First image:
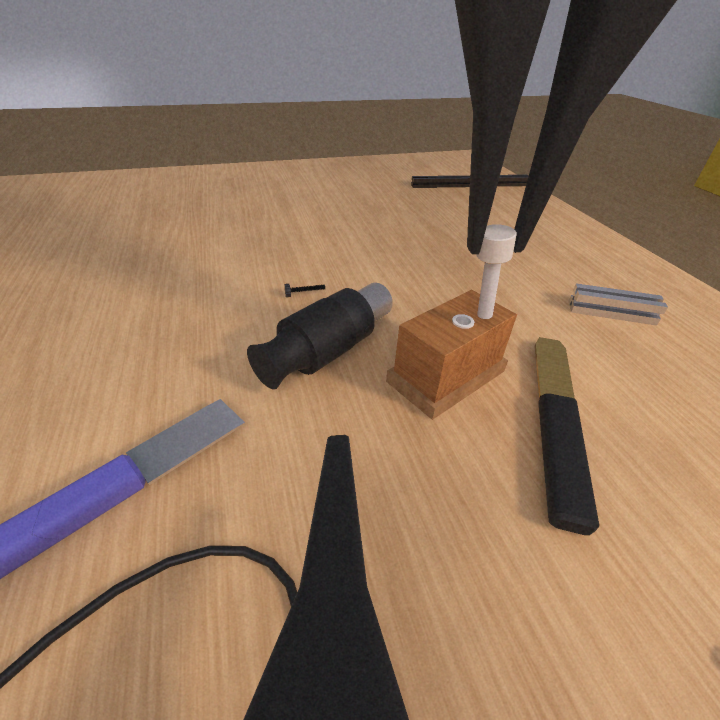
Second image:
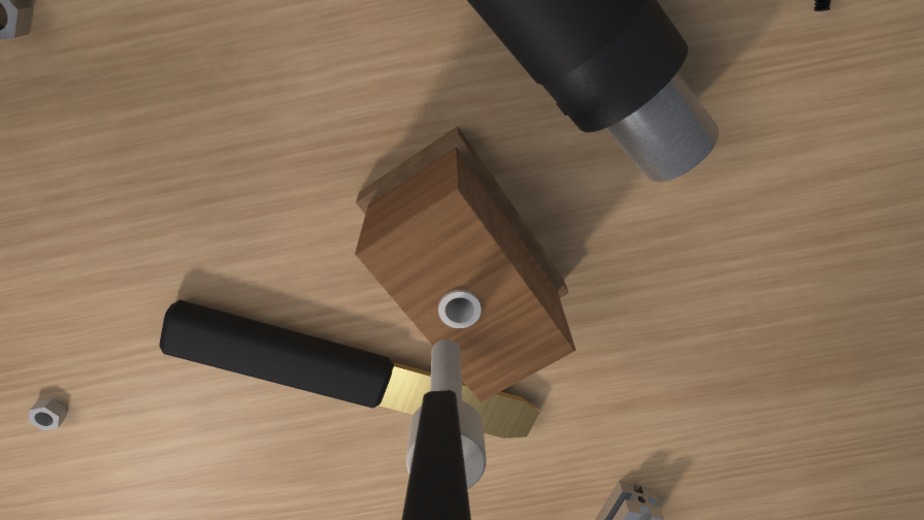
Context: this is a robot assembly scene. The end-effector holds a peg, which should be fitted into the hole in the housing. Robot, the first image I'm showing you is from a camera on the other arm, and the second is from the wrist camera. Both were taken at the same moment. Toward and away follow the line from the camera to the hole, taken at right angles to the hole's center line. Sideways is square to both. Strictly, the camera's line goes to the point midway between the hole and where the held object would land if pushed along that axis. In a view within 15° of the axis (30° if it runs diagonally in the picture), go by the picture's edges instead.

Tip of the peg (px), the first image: [484, 314]
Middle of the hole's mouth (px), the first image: [463, 320]
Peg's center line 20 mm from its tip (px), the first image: [490, 279]
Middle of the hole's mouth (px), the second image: [459, 310]
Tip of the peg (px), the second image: [446, 352]
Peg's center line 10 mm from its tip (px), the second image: [446, 372]
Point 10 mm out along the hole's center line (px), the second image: [460, 332]
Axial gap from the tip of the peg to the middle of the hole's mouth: 5.9 mm
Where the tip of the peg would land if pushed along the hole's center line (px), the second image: [445, 338]
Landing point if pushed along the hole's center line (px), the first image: [482, 324]
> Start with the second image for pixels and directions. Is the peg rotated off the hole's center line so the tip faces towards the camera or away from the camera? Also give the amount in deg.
6° away
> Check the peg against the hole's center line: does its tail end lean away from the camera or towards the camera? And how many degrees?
6° towards
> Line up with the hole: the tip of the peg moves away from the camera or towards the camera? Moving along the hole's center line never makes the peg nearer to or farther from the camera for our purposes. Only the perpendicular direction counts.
Towards
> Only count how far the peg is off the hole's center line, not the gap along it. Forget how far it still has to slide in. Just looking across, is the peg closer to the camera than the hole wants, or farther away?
farther away
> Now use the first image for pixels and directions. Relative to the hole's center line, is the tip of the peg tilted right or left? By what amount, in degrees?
6° right
